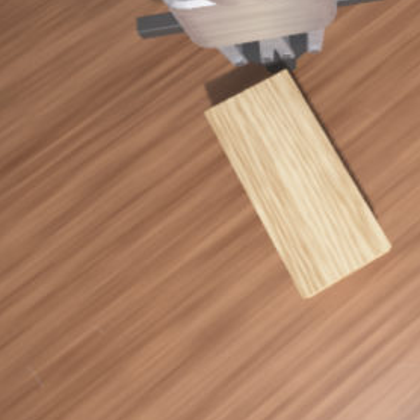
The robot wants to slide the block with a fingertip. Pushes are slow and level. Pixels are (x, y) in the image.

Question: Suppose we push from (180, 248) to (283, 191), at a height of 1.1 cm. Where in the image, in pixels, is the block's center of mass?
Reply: (298, 183)

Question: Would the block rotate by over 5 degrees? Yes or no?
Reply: No
